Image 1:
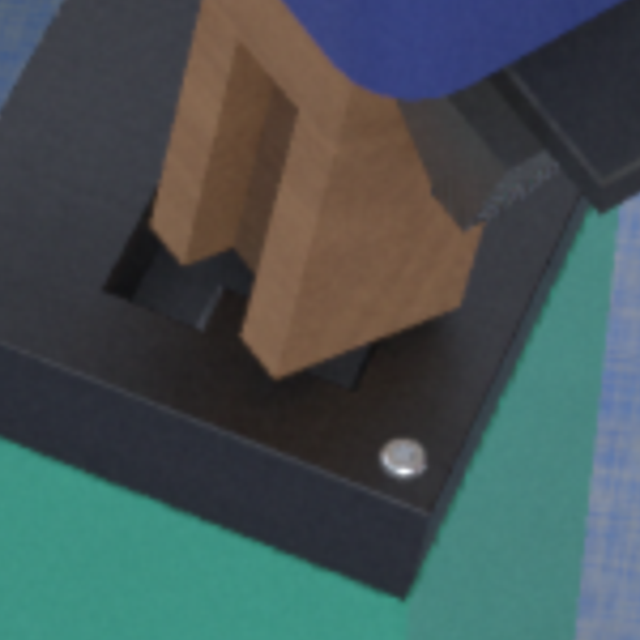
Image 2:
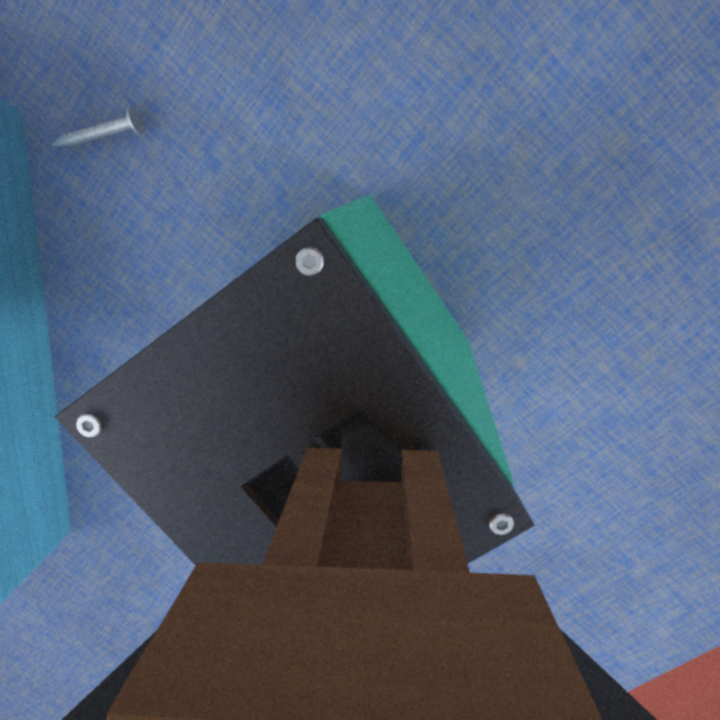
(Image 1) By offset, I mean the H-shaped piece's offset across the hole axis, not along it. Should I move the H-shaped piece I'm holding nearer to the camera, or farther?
I should move it farther.
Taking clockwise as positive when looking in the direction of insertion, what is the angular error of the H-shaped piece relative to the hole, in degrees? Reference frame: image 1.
35°
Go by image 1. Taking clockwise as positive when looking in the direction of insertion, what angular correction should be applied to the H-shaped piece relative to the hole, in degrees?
-35°
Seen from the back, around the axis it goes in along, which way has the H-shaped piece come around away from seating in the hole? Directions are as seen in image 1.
Clockwise
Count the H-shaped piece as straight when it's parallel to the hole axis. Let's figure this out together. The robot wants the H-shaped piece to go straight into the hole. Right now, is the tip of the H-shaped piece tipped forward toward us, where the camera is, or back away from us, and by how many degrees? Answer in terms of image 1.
Forward toward us, 5 degrees.
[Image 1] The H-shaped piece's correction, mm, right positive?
-3.7 mm
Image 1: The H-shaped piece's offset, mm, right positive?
3.7 mm
